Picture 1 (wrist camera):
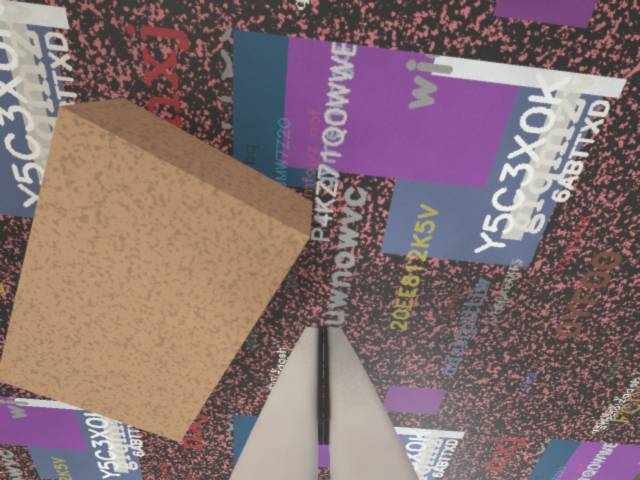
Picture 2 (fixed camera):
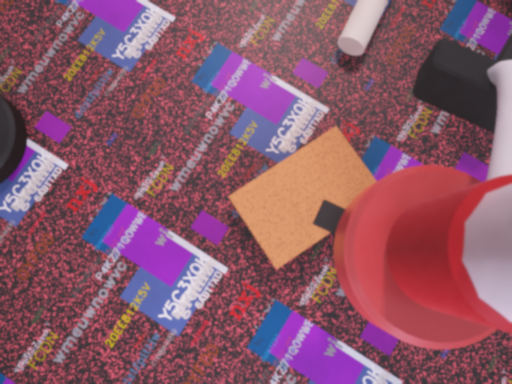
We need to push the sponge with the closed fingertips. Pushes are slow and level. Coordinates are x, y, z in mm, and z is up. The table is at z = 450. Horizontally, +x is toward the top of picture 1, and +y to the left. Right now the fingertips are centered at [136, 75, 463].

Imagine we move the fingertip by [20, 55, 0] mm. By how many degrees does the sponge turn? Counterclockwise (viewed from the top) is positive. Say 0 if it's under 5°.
0
